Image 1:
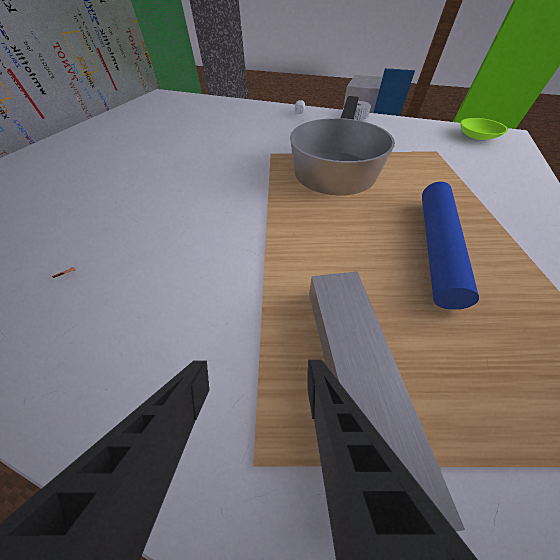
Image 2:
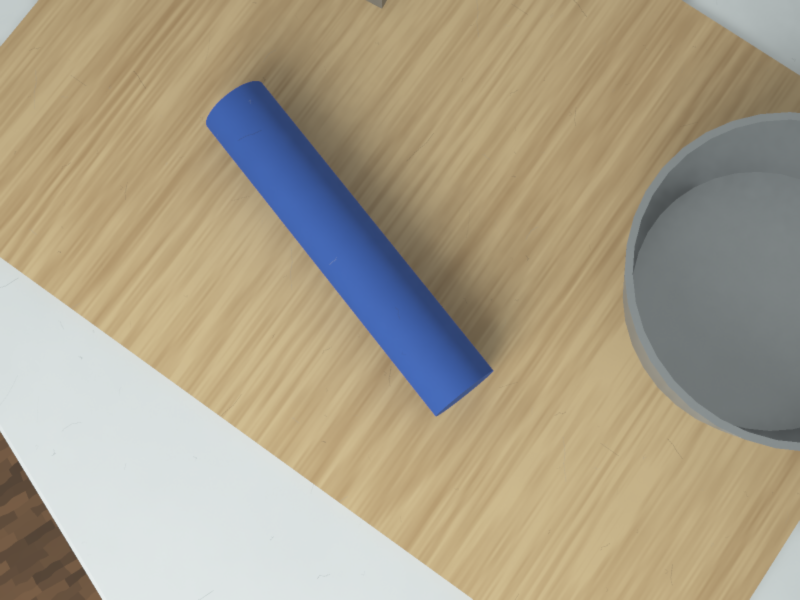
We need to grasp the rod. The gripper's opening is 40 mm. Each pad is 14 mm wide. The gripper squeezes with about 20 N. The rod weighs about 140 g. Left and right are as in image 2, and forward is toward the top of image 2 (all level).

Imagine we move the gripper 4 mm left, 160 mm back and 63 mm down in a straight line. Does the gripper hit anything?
No.
